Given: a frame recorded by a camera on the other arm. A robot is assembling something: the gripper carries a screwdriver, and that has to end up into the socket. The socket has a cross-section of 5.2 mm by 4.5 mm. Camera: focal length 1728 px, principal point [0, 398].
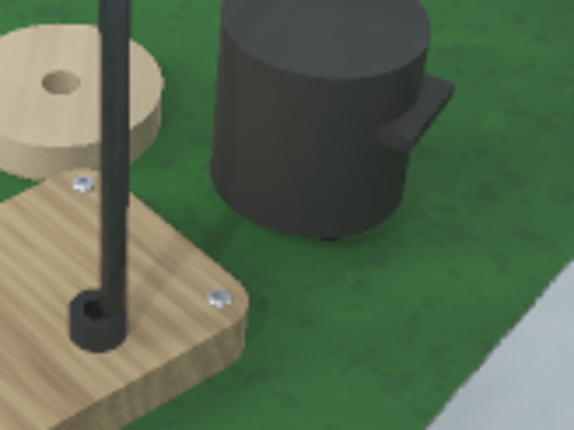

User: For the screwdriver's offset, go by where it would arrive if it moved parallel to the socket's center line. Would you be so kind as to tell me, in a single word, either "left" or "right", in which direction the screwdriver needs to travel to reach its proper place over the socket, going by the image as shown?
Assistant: left
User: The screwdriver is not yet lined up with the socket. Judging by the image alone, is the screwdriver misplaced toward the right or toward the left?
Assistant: Toward the right
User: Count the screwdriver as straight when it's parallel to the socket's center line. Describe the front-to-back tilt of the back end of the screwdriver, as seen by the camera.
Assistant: Leaning away from the camera
